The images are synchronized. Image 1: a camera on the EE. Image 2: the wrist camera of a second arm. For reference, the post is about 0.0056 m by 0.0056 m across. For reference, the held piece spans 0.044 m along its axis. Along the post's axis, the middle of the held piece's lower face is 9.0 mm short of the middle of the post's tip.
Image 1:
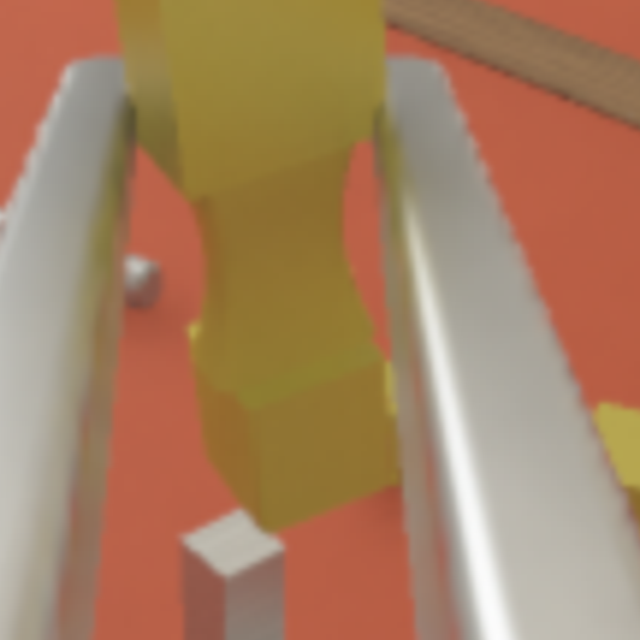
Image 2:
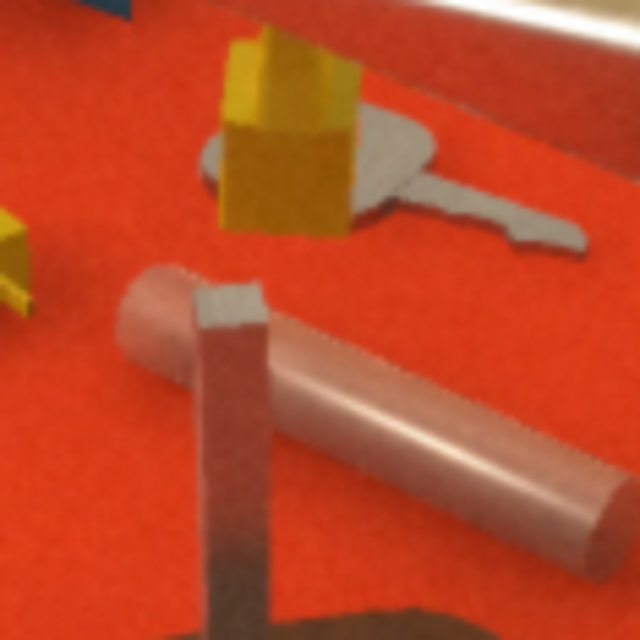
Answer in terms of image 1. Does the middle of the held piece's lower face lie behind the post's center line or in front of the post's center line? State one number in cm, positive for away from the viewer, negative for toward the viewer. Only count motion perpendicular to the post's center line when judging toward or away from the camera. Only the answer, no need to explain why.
-0.3

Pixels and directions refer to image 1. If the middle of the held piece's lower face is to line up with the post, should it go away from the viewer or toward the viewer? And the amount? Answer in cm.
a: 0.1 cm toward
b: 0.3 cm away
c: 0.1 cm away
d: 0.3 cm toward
b

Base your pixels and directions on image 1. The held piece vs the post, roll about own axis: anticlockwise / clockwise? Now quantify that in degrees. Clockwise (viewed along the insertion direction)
clockwise, 12 deg

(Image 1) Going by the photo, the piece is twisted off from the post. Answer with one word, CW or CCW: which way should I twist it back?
CCW

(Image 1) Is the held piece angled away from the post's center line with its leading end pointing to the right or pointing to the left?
right

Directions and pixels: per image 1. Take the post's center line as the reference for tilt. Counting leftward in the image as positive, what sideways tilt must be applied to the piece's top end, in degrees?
-5°

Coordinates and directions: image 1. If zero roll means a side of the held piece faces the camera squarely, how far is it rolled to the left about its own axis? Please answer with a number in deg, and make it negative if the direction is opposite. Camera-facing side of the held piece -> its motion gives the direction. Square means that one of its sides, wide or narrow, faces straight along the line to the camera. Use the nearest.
-23

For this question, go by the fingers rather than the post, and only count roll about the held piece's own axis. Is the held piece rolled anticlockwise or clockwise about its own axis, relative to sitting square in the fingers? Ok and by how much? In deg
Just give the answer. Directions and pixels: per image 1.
anticlockwise, 26 deg

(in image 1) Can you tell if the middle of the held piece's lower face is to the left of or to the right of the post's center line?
right

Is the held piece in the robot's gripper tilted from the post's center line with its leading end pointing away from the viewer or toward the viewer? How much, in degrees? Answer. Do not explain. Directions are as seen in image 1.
away, 5 deg

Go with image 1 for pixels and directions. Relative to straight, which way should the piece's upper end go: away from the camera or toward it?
Its upper end should go away from the camera.
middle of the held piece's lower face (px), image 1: (297, 469)
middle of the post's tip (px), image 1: (233, 542)
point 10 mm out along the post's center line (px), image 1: (232, 434)
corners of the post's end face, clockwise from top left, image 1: (180, 538), (239, 509), (285, 546), (225, 577)
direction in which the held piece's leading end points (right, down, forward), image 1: [0.09, 0.85, 0.52]
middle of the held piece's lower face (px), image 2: (288, 195)
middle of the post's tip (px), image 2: (230, 304)
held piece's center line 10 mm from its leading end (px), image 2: (292, 99)
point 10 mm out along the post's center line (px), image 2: (228, 204)
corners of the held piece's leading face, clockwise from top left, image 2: (229, 151), (356, 159), (349, 241), (218, 233)
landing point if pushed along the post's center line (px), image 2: (289, 285)
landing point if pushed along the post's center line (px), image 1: (296, 567)

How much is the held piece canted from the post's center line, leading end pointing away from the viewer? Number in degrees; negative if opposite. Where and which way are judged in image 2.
7
